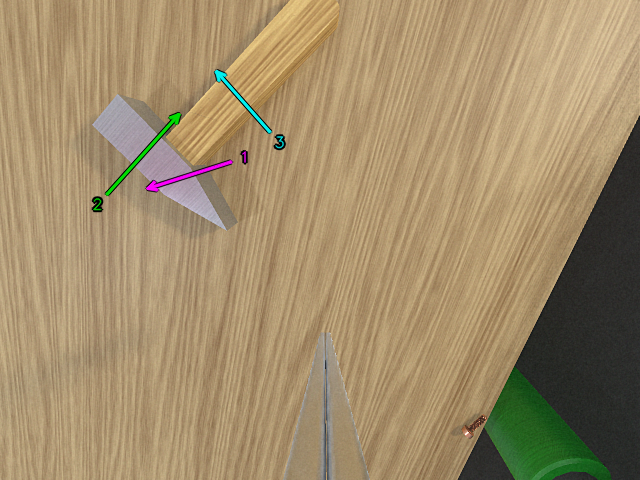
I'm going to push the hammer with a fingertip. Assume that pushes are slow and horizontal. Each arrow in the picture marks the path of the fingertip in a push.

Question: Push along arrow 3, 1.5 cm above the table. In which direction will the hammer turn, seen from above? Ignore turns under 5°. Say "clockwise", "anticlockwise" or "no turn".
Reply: anticlockwise
